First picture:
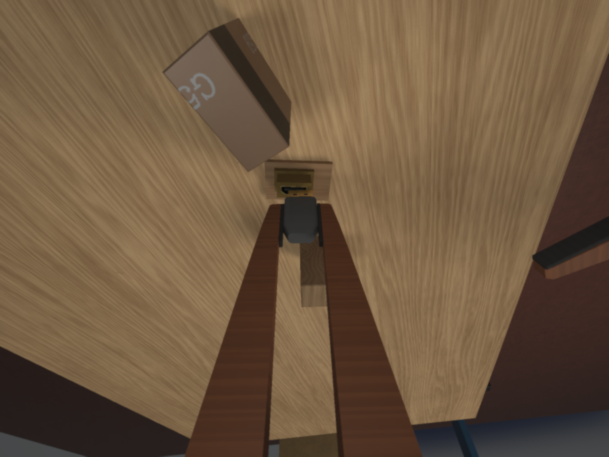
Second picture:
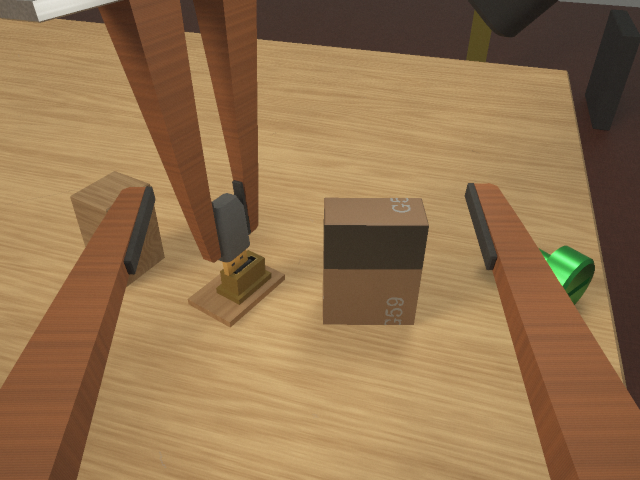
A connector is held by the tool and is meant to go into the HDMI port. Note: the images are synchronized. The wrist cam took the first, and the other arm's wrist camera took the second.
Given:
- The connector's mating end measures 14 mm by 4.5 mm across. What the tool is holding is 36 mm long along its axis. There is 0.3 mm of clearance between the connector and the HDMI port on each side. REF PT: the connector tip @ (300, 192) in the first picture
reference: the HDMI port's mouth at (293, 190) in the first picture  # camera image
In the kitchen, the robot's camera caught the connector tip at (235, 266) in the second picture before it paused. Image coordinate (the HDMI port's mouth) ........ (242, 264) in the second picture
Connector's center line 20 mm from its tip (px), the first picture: (300, 216)
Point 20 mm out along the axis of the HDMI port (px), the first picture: (293, 210)
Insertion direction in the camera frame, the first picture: [-0.02, -0.65, 0.76]
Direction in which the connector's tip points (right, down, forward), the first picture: [-0.02, -0.72, 0.70]
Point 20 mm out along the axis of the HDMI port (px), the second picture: (239, 230)
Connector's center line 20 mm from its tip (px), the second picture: (228, 231)
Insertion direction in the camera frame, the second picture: [-0.01, 0.80, 0.60]
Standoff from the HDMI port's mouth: 0.4 mm
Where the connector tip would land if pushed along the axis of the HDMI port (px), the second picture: (235, 267)
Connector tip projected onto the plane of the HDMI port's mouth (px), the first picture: (300, 192)
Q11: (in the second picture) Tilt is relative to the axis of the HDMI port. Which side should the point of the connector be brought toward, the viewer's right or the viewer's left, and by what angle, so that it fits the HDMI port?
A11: The viewer's left, 4°
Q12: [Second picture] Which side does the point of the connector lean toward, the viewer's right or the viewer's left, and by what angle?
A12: The viewer's right, 4°
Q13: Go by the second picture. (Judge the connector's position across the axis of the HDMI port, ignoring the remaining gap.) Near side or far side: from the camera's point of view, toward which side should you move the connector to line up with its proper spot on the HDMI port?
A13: Far side
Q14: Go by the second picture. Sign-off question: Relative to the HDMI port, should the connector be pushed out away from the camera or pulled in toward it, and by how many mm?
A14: Out away from the camera, 1.8 mm
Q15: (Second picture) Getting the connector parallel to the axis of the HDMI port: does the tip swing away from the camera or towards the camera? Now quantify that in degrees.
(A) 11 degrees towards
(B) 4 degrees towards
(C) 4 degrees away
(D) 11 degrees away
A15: C
